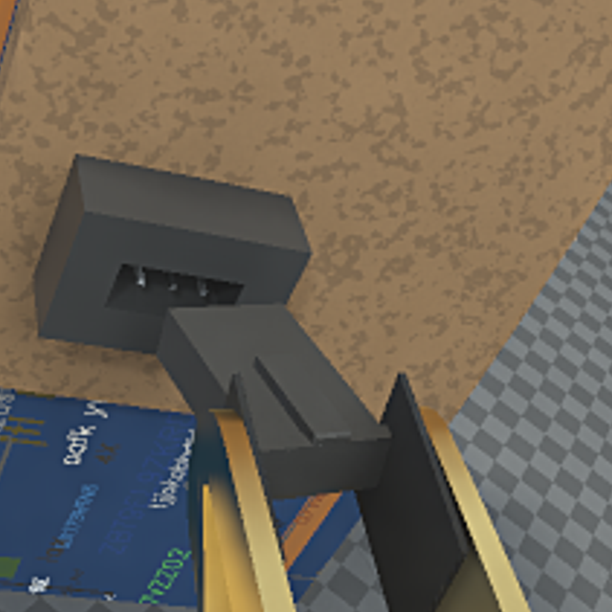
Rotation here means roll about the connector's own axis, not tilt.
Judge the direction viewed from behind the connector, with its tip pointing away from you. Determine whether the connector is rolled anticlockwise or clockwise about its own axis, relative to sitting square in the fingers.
Clockwise
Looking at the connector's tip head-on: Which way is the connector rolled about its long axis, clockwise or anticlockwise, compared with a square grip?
Anticlockwise
